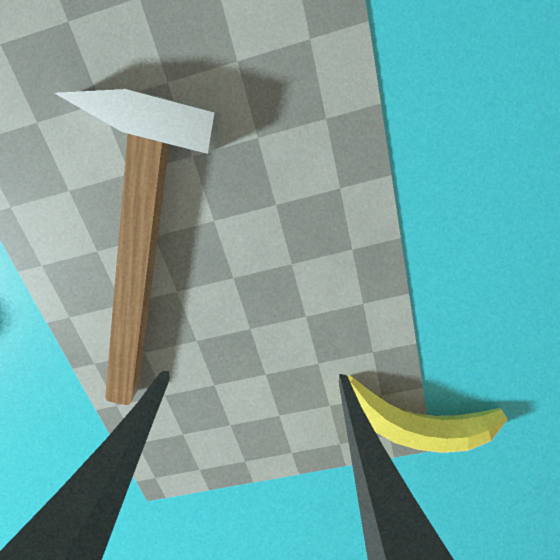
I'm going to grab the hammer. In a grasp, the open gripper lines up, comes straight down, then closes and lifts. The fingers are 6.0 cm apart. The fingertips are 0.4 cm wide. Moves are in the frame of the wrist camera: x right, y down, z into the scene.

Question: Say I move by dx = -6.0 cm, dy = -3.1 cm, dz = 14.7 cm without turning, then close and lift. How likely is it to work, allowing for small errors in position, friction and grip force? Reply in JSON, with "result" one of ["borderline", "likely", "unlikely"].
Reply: {"result": "unlikely"}

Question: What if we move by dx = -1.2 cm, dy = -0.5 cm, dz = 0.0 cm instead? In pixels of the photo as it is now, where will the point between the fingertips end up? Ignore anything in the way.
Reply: [220, 362]

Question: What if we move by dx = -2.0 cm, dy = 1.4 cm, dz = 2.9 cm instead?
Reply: [211, 393]
